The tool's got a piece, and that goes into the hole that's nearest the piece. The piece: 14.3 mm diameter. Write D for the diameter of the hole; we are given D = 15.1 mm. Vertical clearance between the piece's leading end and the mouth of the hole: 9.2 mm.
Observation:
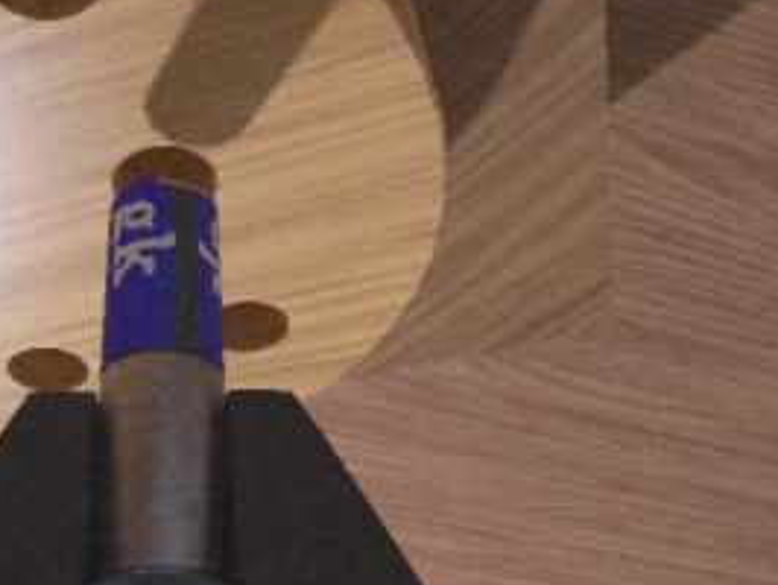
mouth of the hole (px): (164, 184)
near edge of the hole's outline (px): (165, 145)
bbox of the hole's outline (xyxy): [111, 145, 218, 219]
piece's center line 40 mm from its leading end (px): (161, 499)
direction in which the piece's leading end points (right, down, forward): [0.00, -0.77, 0.64]
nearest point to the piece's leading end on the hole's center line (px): (164, 233)
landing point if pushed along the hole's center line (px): (164, 163)
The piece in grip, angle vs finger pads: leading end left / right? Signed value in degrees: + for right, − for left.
1
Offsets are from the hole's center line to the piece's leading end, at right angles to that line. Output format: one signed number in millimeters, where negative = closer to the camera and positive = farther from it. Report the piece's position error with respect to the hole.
-4.2
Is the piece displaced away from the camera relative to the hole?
No
